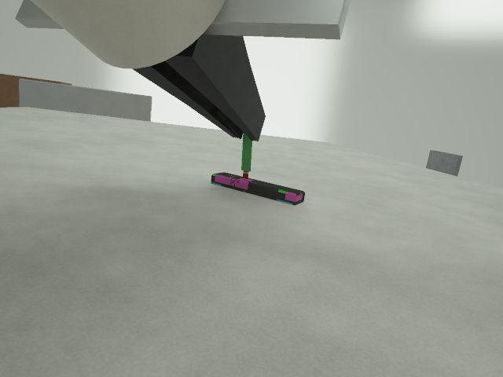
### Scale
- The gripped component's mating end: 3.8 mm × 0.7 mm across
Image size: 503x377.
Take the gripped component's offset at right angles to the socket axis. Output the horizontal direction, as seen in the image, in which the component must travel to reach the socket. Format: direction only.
right
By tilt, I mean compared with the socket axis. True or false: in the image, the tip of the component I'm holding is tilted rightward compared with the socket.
True
